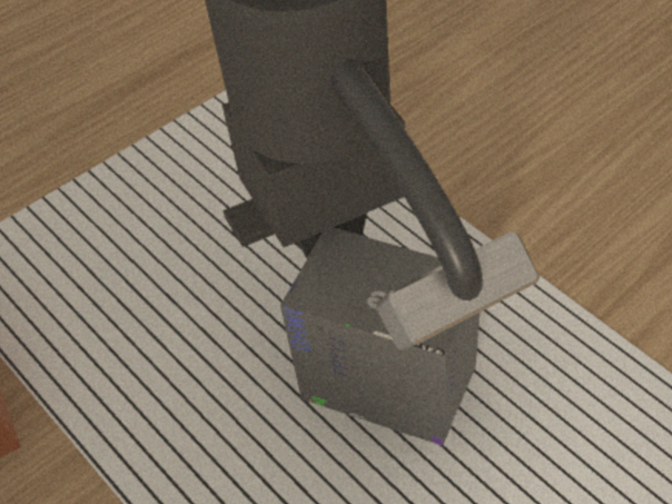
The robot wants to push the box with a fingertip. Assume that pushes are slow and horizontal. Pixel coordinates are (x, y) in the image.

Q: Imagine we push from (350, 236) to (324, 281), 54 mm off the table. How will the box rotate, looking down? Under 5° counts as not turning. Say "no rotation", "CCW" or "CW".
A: CCW
